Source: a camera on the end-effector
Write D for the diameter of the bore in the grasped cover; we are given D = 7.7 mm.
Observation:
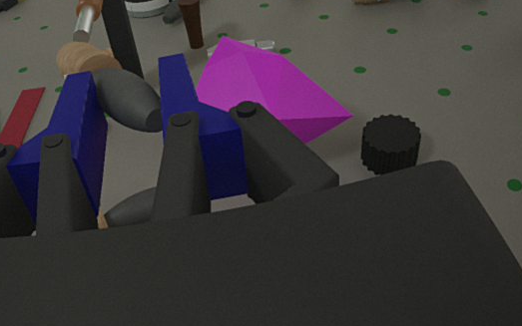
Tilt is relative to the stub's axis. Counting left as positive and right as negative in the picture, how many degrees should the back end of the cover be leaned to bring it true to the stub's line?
20.7°
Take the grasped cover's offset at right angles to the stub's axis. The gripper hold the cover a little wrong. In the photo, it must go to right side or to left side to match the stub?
Right side
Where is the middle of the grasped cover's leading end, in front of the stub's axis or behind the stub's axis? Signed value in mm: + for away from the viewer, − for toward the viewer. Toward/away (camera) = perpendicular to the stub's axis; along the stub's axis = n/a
3
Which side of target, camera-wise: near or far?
Far.
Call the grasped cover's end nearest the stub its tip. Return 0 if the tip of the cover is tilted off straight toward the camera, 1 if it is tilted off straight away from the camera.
1
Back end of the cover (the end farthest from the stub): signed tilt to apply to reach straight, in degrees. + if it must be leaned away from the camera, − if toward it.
20.6°
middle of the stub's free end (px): (81, 37)
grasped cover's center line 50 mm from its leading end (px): (123, 96)
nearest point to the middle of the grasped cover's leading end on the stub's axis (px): (77, 53)
